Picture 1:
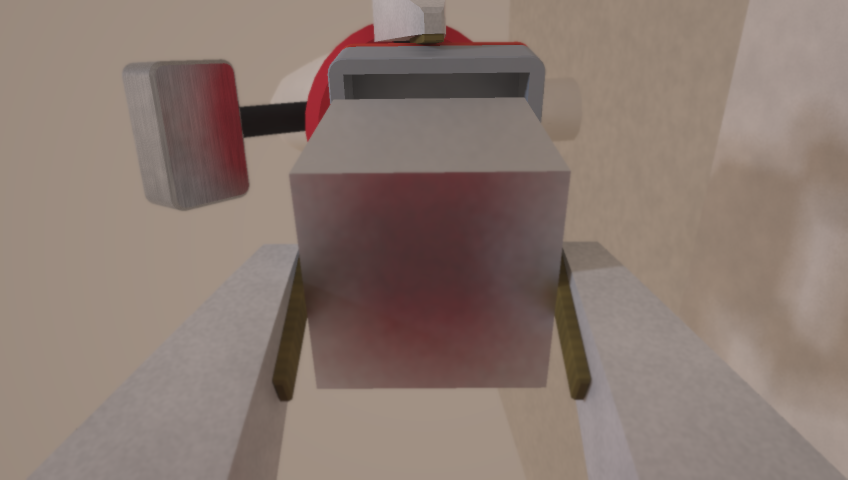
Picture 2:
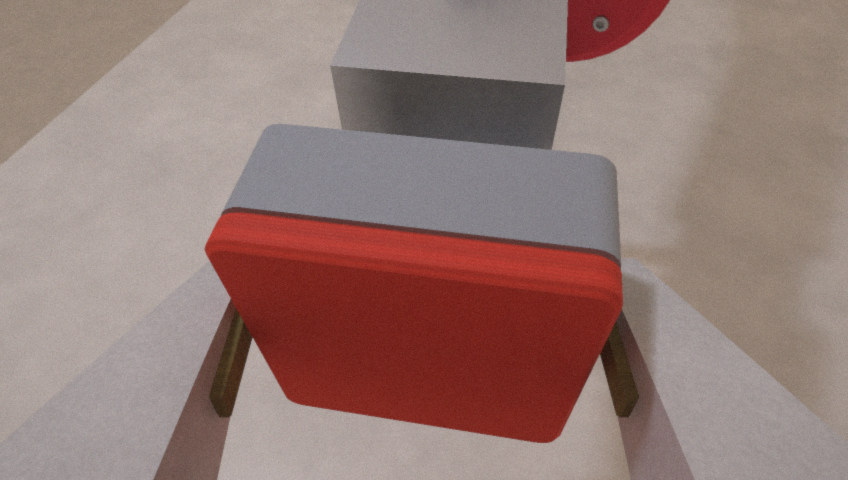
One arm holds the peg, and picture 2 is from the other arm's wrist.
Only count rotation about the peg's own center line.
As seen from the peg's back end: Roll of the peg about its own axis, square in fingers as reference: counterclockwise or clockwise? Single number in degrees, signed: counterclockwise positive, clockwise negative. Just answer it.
0
